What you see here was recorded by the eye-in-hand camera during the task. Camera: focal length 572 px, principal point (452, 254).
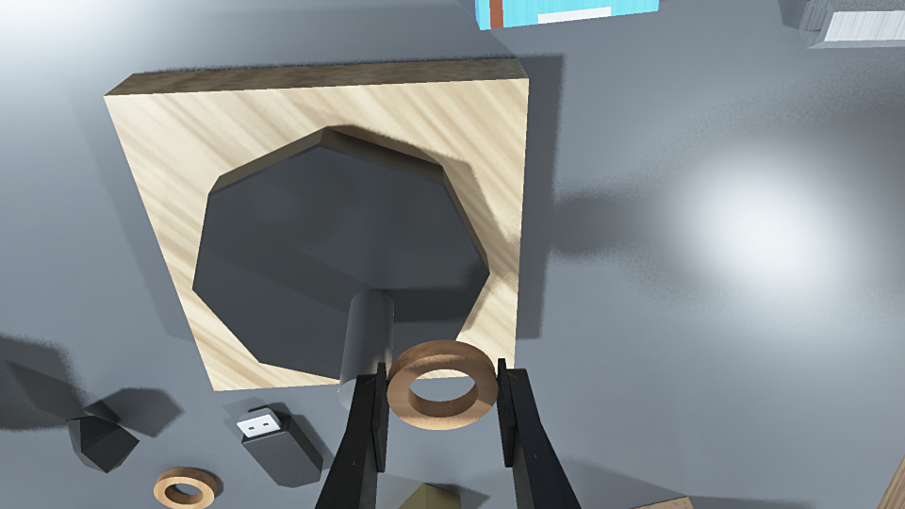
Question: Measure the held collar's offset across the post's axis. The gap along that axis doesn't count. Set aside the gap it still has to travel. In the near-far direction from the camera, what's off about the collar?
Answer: It's too near the camera.
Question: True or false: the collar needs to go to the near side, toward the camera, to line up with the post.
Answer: False
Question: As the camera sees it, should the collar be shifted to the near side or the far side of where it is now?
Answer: the far side
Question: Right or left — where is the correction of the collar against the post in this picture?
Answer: Left
